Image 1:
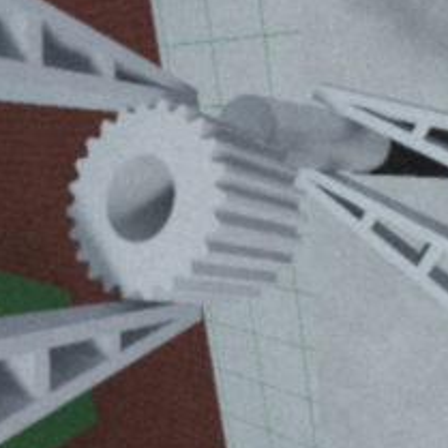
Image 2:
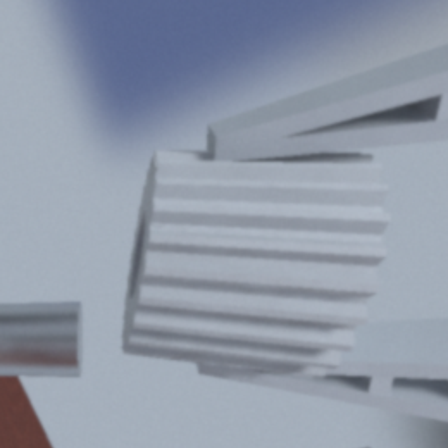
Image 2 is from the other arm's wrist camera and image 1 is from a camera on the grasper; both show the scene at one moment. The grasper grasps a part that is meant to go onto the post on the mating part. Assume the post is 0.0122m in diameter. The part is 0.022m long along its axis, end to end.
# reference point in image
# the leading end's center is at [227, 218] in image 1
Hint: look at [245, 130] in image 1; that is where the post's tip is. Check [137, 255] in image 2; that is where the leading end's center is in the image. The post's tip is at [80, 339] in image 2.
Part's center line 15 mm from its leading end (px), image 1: [171, 205]
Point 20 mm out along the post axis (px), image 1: [174, 121]
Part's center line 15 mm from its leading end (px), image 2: [262, 263]
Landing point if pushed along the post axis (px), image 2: [76, 258]
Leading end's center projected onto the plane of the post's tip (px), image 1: [254, 216]
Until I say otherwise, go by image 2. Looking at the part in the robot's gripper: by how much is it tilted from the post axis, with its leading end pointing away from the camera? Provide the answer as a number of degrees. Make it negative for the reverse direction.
-3.7
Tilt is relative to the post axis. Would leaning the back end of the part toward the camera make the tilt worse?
No
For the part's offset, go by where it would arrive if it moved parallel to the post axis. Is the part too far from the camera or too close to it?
Too close to the camera, by 8.2 mm.
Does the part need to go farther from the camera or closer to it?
Farther from the camera, by 8.2 mm.
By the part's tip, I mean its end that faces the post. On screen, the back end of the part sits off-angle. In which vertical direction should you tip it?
Up
